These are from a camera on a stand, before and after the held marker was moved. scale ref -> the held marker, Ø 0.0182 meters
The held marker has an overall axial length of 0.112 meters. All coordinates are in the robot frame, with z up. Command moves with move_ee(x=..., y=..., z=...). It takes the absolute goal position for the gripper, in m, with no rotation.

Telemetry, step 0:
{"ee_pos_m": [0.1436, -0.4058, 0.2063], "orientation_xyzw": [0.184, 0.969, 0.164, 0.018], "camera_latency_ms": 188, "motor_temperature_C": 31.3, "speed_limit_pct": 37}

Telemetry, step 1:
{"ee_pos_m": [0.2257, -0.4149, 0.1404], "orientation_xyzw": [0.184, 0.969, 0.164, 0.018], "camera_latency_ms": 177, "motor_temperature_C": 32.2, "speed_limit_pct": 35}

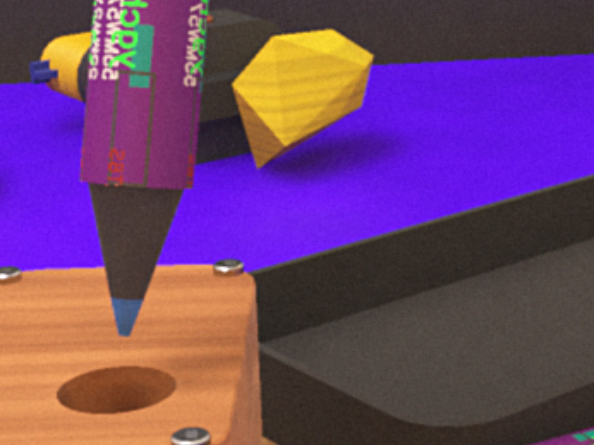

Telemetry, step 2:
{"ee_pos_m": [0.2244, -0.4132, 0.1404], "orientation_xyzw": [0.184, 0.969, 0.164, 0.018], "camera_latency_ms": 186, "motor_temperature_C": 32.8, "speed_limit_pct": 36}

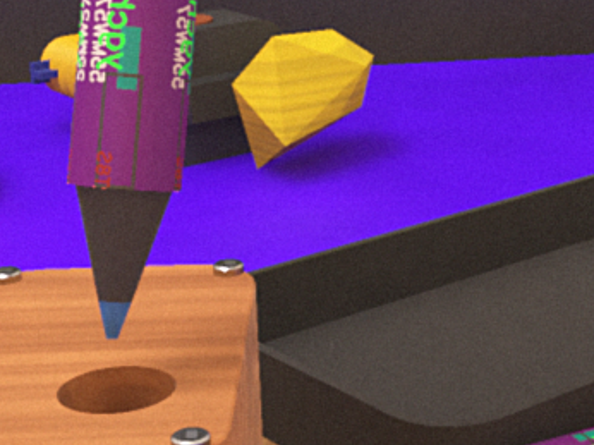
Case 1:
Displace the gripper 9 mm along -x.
move_ee(x=0.2154, y=-0.4132, z=0.1404)
